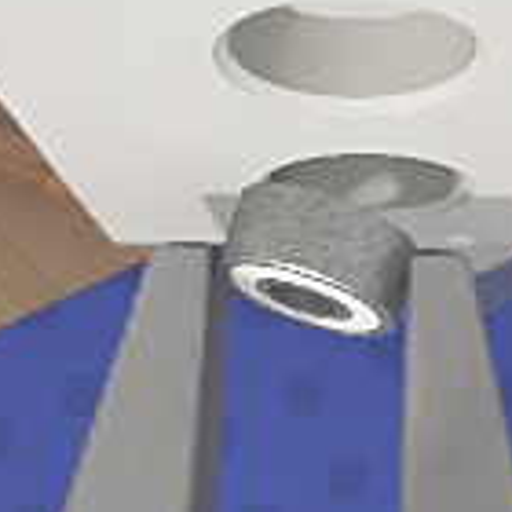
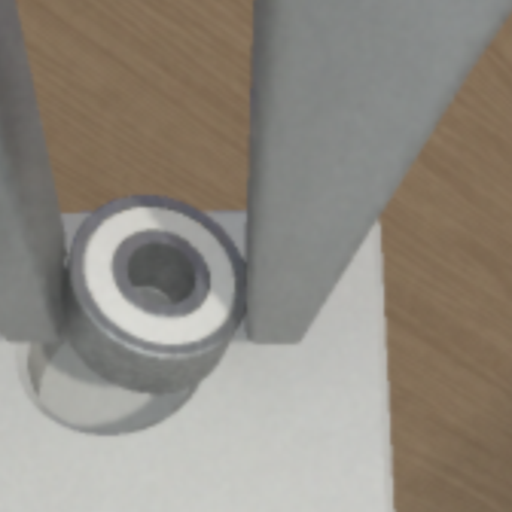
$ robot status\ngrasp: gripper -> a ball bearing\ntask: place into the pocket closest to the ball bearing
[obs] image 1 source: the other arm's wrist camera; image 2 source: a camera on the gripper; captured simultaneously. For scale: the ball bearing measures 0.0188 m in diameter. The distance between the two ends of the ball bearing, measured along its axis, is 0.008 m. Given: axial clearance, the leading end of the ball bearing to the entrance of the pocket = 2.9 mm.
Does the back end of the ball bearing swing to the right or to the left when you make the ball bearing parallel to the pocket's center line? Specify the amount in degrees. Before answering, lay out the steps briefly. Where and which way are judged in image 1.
Leading end at [329, 227]
10 mm back along its center line: [298, 317]
If it were straight, that would be at [328, 323]
The difference has a component of 29.8 px to the left
At about 9.99 px/mm, that's 29.8 / 9.99 = 3.0 mm
Its back end leans asin(3.0 / 10) = 17° that way, so its leading end points to the right
Final answer: Right, 17°

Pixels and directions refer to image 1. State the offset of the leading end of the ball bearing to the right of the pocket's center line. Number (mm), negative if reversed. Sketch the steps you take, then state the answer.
Leading end at [329, 227], pocket at [367, 191]
Gap along the axis ≈ 2.9 mm
Pushed straight in, it lands at [329, 198]
Its miss has a component of 37.8 px to the left
Scale that way ≈ 9.94 px/mm
Offset = 37.8 / 9.94 = 3.8 mm
Final answer: -3.8

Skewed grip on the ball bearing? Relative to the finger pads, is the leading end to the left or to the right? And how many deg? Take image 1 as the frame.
Right, 15°

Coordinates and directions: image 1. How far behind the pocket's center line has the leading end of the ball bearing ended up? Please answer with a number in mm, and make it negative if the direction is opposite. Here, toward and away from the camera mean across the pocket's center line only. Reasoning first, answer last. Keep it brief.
Image 1: leading end at [329, 227], pocket at [367, 191]
Image 2: leading end at [146, 315], pocket at [112, 350]
Let g be the gap along the axis, d the offset away from image 1's camera, and s the offset to the right in image 1
s ≈ -3.8 mm
In image 1 it looks 3.6 mm out along the axis: 0.95 g + 0.31 d = 3.6
In image 2 it looks 2.9 mm out along the axis: 0.57 g + 0.79 d + 0.23 s = 2.9
Solving: g = 2.9 mm, d = 2.7 mm
Final answer: 2.7
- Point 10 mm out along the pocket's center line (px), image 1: [366, 289]
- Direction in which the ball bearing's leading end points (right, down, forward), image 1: [0.30, -0.94, 0.17]
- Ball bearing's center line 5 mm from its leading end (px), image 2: [155, 290]
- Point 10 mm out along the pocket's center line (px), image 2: [99, 293]
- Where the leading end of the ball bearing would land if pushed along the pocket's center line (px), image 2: [148, 331]

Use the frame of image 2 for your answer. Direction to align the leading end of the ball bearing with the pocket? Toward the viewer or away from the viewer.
Toward
